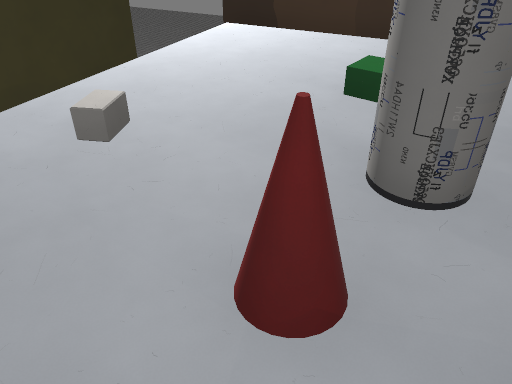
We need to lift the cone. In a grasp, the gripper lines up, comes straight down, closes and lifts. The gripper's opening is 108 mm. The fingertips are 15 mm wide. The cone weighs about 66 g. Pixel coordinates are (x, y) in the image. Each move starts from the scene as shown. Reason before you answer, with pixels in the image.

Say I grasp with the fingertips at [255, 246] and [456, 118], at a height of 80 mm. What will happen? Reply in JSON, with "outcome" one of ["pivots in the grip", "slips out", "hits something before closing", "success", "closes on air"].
Way in: clear.
Between the pads: nothing. They close 20 mm to the side of it.
Answer: {"outcome": "closes on air"}

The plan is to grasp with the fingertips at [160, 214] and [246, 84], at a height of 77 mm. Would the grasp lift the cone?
Way in: clear.
Between the pads: nothing. They close 18 mm to the side of it.
Answer: No.

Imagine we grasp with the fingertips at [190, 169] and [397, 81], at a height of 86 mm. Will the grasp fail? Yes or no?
Way in: clear.
The fingers overlap it by 8 mm from their tips.
Width at the pads: 8 mm
Once gripped, the pads press on it about 15° from head-on.
Weight: about 66 g
Center of mass: [293, 248], 0 mm horizontally from the middle of where it's gripped
The pads can hold that.
Answer: No

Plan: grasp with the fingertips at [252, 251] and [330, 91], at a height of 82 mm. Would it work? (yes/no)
Way in: clear.
The fingers overlap it by 12 mm from their tips.
Width at the pads: 12 mm
Once gripped, the pads press on it about 15° from head-on.
Weight: about 66 g
Center of mass: [293, 248], 0 mm horizontally from the middle of where it's gripped
The pads can hold that.
Answer: yes

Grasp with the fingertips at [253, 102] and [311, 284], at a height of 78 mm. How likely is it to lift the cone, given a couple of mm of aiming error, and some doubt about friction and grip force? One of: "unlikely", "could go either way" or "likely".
Way in: clear.
The fingers overlap it by 4 mm from their tips.
They only catch its edge, so the first finger pushes it aside.
Answer: unlikely
